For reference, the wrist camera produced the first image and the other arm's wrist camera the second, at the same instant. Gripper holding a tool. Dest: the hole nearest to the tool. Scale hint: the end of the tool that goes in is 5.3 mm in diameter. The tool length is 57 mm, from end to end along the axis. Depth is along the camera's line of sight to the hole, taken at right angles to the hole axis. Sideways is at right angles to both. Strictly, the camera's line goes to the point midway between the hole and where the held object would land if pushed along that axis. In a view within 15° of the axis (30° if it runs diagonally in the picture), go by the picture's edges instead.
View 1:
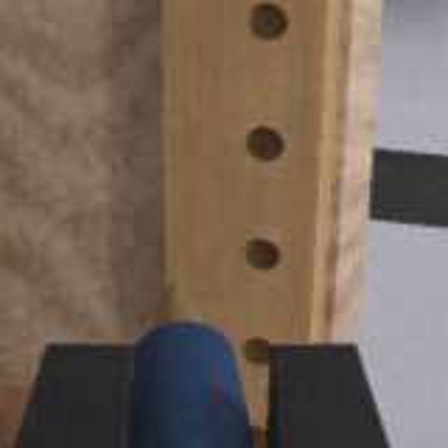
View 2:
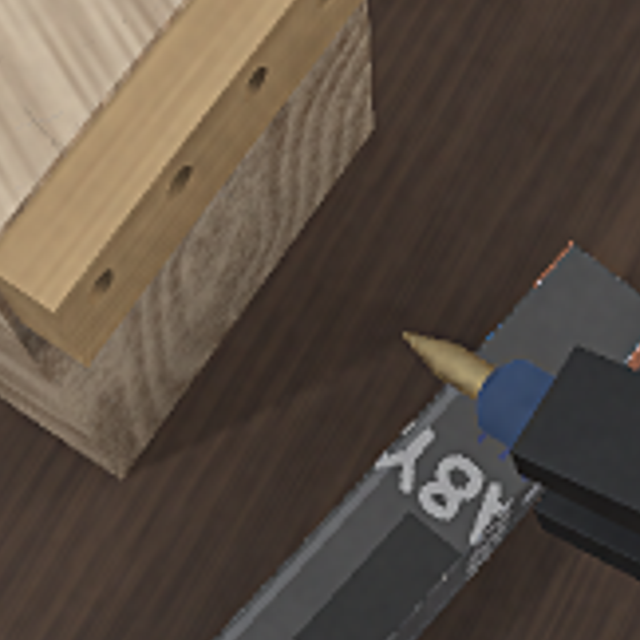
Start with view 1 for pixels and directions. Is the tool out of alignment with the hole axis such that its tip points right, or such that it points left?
Left
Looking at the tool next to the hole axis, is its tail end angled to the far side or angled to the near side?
Near side
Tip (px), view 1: (172, 284)
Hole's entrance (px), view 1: (264, 144)
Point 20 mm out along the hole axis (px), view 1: (231, 213)
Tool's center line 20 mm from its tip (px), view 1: (184, 377)
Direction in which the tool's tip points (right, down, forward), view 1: [-0.08, -0.21, 0.98]
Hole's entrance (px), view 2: (179, 182)
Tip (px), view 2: (405, 334)
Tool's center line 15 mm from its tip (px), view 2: (487, 385)
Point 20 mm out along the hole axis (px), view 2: (294, 251)
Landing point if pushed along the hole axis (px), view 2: (176, 197)
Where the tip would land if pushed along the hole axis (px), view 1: (249, 133)
